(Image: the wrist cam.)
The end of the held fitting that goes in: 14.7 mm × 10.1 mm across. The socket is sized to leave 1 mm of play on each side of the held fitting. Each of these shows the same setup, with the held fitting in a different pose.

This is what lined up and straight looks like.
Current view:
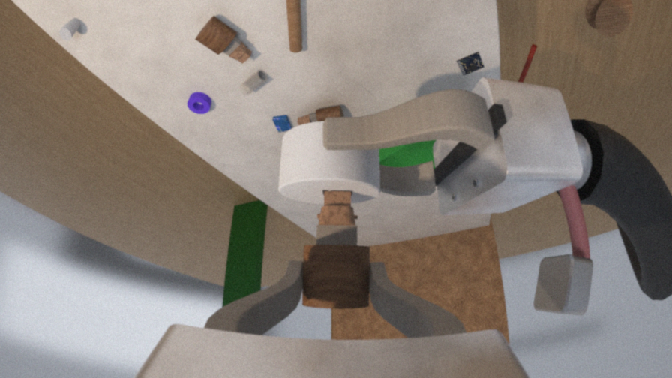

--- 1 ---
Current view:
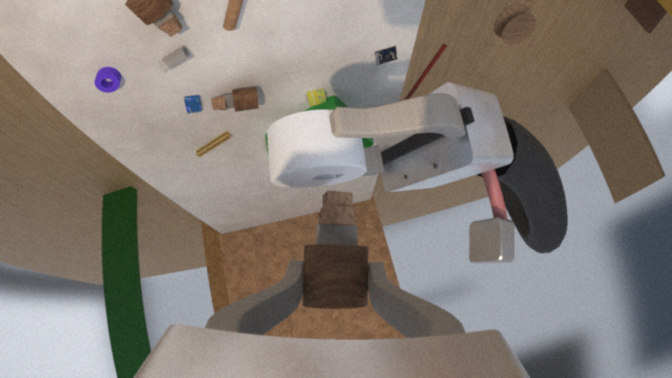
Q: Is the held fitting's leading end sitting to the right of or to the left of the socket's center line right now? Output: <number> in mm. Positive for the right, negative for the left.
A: 4
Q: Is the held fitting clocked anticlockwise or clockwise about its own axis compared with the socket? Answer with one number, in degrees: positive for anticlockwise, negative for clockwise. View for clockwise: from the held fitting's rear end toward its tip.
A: 7
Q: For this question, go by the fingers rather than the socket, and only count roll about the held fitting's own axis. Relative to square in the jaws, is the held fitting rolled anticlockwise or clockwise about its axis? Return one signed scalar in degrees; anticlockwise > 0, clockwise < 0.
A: -19
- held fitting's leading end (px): (337, 193)
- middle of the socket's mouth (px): (328, 176)
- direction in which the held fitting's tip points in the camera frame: [0.02, -0.97, 0.26]
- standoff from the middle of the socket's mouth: 12 mm

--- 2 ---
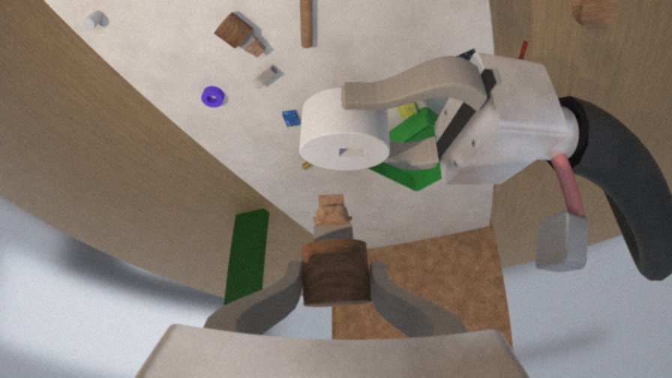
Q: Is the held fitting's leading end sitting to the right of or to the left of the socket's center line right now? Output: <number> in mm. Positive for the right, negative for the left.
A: -13
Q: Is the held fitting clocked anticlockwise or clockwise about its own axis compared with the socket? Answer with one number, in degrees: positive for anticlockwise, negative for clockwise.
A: 0
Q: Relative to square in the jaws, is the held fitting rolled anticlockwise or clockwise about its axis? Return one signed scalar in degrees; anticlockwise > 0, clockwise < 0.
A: 0
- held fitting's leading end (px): (331, 198)
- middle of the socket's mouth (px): (352, 152)
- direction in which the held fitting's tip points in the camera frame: [-0.06, -0.88, 0.47]
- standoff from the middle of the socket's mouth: 30 mm

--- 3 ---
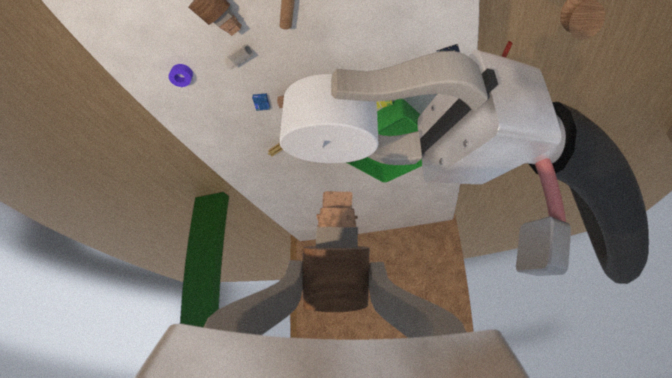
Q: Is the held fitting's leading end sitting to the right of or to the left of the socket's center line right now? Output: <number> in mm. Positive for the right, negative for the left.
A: 0
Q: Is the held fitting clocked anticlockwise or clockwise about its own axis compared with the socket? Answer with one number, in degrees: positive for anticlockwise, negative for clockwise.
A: 0
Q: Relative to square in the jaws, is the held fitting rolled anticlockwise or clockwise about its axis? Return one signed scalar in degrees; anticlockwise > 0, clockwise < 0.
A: -8
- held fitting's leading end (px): (337, 192)
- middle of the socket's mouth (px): (337, 145)
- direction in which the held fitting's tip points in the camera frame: [0.01, -0.99, 0.10]
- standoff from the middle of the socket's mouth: 29 mm

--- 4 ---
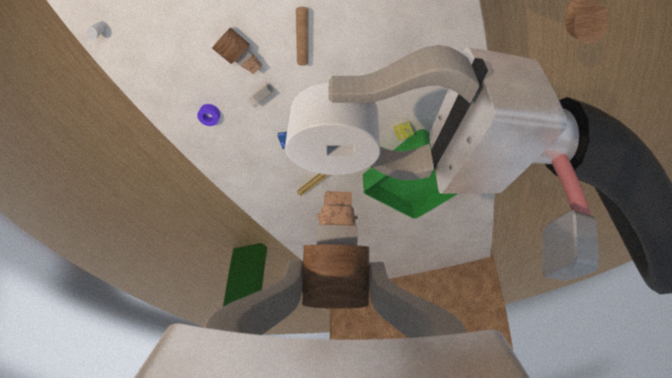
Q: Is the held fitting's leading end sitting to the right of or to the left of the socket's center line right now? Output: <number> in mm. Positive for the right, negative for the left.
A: -1
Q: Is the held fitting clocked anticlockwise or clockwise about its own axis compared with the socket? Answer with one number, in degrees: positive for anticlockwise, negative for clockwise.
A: -6
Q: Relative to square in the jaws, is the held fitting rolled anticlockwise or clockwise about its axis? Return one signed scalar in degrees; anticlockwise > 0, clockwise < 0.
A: -6
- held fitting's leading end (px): (337, 193)
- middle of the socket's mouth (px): (340, 151)
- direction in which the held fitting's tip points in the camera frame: [0.02, -0.97, 0.26]
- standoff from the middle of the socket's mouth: 27 mm

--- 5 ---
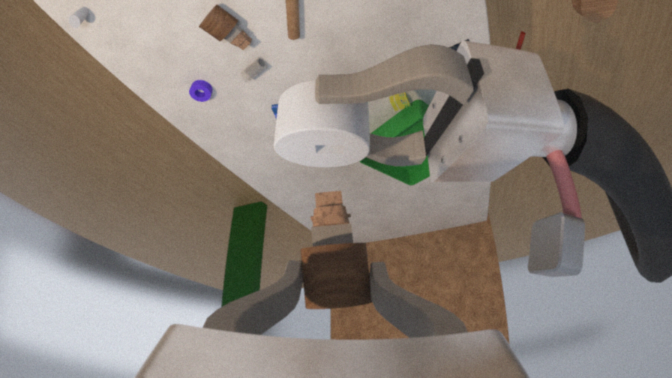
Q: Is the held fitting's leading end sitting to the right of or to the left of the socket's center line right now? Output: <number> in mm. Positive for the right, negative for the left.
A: 0
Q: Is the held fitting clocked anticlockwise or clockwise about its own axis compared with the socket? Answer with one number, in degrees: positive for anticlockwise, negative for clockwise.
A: 0
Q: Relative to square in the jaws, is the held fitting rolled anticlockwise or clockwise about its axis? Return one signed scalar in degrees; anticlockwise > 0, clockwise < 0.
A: 0
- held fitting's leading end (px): (328, 193)
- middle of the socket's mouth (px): (329, 149)
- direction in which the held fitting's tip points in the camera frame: [-0.09, -0.96, 0.27]
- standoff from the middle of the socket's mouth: 27 mm
